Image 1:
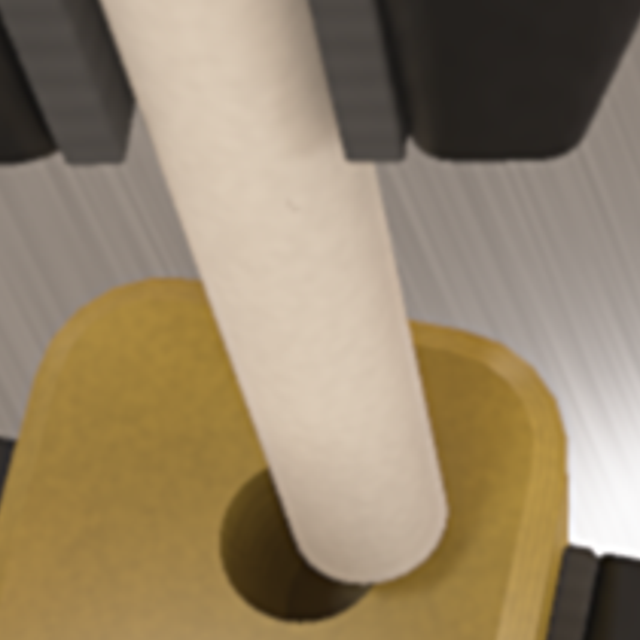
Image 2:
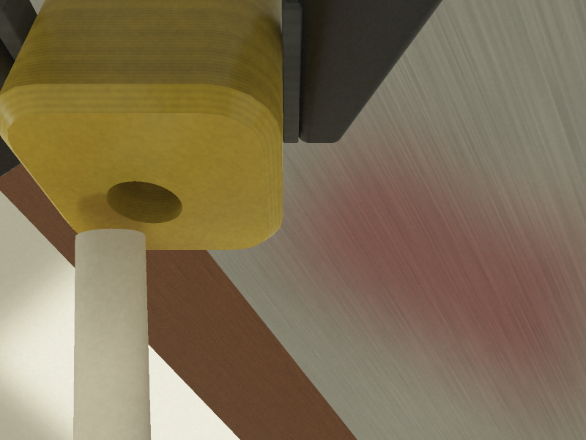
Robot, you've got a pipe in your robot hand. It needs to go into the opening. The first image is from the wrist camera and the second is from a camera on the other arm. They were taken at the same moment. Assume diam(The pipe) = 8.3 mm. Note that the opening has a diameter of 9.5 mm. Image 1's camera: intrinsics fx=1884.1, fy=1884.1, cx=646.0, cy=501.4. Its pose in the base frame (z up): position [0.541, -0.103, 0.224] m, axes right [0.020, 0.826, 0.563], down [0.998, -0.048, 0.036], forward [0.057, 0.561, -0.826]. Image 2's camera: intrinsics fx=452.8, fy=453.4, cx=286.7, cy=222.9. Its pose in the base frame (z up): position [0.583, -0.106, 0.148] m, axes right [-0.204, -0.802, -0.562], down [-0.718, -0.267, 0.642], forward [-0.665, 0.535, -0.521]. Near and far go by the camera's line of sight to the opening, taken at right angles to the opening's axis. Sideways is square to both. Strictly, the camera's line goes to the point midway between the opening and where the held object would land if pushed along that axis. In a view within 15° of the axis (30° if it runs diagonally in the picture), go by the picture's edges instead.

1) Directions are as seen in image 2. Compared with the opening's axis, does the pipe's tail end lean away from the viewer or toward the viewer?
away
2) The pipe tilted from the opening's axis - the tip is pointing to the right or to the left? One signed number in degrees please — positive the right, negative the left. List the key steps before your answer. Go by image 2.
Tip at [111, 236]
20 mm back along its center line: [112, 404]
If it were straight, that would be at [71, 404]
The difference has a component of 41.4 px to the right
At about 9.71 px/mm, that's 41.4 / 9.71 = 4.3 mm
Its tail end leans asin(4.3 / 20) = 12° that way, so its tip points to the left
Final answer: -12
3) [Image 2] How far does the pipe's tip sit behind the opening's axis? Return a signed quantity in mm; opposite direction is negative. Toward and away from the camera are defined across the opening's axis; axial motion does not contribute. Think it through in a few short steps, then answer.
Image 2: tip at [111, 236], opening at [144, 203]
Image 1: tip at [370, 515], opening at [303, 540]
Let g be the gap along the axis, d the offset away from image 2's camera, and s the offset to the right in image 2
s ≈ -3.1 mm
In image 2 it looks 5.0 mm out along the axis: 0.84 g + 0.54 d + 0.02 s = 5.0
In image 1 it looks 3.6 mm across the axis (right is positive): 0.95 d - 0.31 s = 3.6
Solving: g = 4.2 mm, d = 2.8 mm
Final answer: +2.8
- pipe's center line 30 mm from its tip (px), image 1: [265, 148]
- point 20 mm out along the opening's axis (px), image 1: [241, 461]
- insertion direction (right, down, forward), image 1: [-0.04, 0.20, 0.98]
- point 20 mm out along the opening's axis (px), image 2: [113, 359]
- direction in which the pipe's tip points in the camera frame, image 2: [-0.11, -0.96, 0.25]
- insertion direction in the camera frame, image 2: [0.00, -0.85, 0.53]
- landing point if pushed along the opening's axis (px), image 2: [117, 209]
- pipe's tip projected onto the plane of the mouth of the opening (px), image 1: [378, 529]
